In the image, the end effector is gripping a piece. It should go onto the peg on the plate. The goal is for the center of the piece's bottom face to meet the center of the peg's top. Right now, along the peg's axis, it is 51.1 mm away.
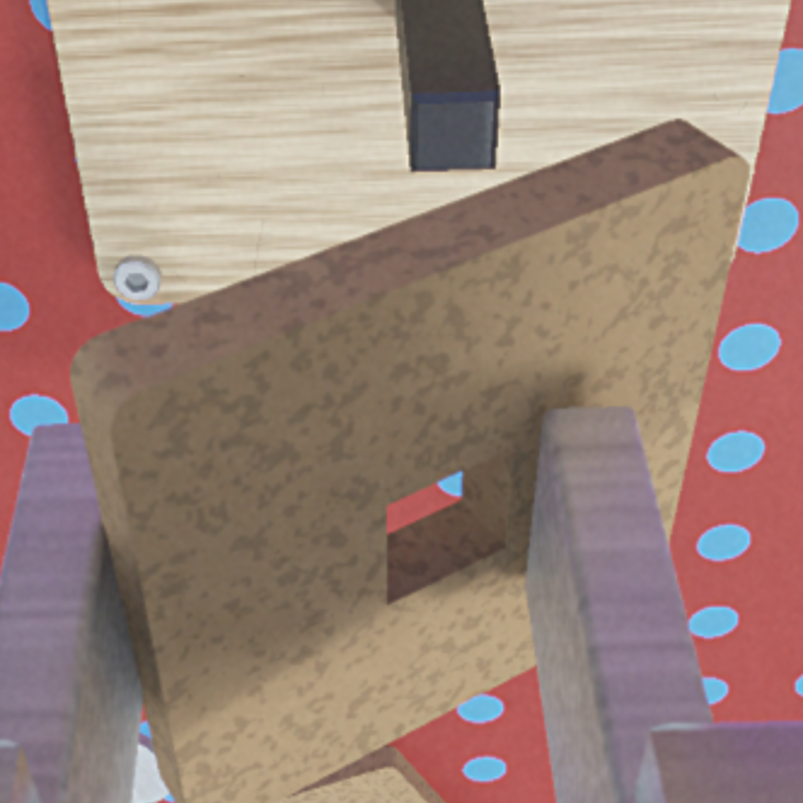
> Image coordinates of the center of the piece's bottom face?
[404, 478]
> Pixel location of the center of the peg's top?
[454, 136]
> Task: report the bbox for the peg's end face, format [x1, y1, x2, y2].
[417, 101, 493, 169]
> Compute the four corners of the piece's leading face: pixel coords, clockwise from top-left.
[61, 344], [693, 107], [612, 559], [161, 788]
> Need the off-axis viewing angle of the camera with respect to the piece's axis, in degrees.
54°
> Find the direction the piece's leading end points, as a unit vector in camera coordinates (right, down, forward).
[-0.50, -0.60, 0.62]
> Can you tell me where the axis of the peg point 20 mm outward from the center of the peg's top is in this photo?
[472, 255]
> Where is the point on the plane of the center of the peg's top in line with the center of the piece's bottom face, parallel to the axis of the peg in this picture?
[378, 106]
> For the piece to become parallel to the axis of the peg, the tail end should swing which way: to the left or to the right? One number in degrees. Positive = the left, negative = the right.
30
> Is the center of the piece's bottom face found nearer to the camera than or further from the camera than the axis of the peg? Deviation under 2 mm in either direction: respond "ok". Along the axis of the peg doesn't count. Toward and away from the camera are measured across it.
nearer
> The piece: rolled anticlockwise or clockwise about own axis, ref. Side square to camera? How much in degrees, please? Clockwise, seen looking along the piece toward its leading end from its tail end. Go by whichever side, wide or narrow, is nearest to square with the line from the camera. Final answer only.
clockwise, 29°
